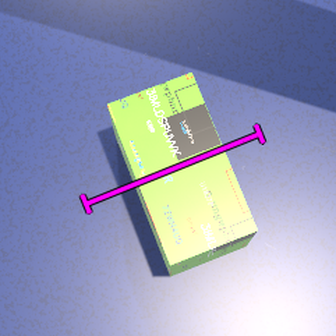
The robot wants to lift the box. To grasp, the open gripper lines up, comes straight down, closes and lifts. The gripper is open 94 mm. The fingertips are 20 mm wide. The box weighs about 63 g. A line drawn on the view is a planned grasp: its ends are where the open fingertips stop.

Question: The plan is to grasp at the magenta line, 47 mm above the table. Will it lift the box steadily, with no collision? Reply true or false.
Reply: true
